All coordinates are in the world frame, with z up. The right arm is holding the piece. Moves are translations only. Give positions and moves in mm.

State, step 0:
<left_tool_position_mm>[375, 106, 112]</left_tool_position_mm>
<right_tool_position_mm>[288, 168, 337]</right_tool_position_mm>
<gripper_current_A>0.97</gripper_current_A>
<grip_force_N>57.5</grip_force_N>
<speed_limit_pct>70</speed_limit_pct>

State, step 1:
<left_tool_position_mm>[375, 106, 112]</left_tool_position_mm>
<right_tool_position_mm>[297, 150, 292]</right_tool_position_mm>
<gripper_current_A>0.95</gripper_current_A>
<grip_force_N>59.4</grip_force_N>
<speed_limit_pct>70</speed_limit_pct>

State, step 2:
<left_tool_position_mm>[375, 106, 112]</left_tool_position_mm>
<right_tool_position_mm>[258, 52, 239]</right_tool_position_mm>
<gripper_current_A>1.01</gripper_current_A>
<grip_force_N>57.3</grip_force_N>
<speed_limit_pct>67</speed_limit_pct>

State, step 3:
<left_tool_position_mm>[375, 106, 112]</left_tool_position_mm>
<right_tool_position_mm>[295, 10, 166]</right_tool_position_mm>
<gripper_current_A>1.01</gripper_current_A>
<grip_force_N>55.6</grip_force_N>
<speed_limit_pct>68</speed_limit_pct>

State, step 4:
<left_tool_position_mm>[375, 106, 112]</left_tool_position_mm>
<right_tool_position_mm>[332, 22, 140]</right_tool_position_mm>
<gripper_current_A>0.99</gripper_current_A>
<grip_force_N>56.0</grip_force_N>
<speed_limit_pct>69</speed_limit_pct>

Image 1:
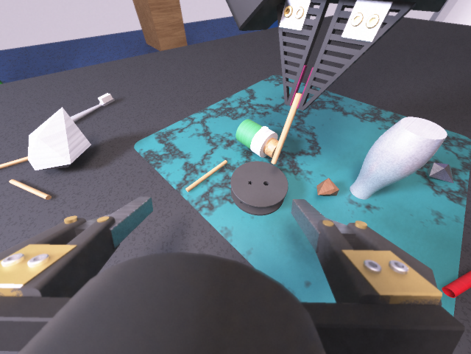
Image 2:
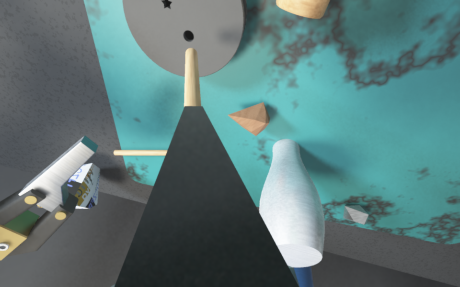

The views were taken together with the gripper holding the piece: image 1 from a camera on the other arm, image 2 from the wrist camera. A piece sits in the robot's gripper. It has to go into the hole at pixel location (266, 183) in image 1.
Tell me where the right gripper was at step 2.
[258, 52, 239]
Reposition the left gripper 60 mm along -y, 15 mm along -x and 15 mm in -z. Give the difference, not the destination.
[-15, -60, -15]
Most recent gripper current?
0.99 A
